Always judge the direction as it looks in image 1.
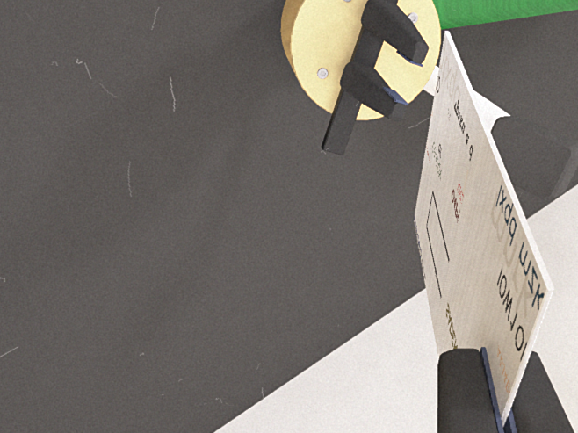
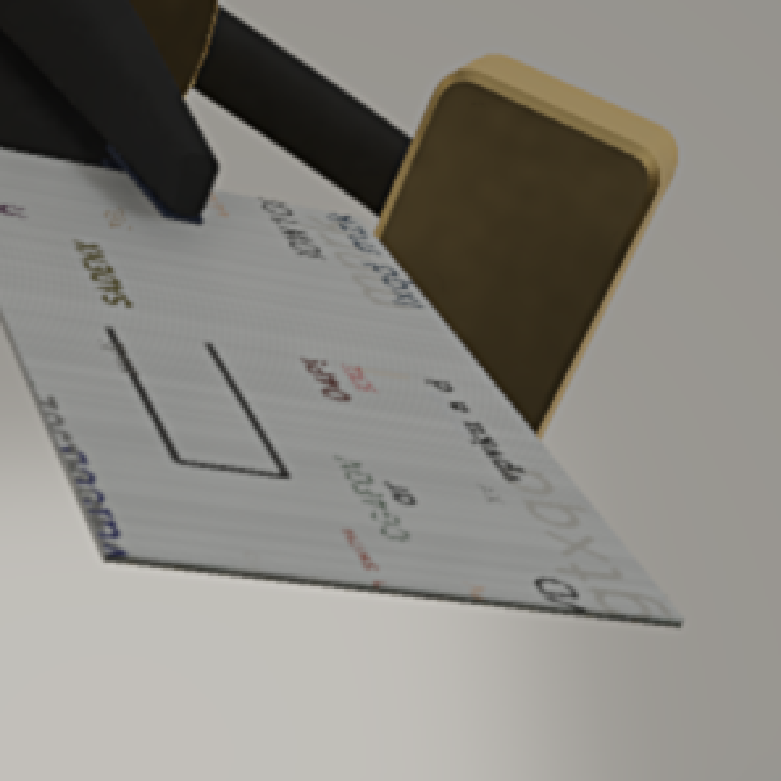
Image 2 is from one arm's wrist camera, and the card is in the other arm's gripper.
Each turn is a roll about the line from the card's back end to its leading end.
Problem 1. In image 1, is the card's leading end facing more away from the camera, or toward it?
away

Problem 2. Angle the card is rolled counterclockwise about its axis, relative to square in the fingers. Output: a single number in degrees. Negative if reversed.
-3

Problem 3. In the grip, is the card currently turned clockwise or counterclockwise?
clockwise
